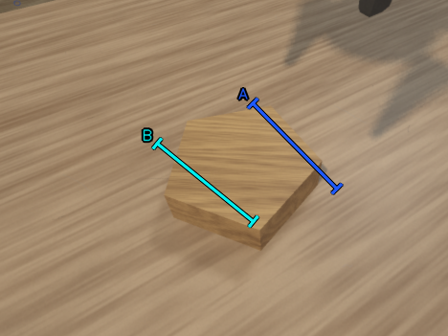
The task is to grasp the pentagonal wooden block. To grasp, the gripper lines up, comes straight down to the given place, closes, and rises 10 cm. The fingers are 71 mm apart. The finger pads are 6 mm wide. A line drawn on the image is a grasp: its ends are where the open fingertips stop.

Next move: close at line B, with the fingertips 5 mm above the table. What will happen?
A finger hits the pentagonal wooden block on the way in.
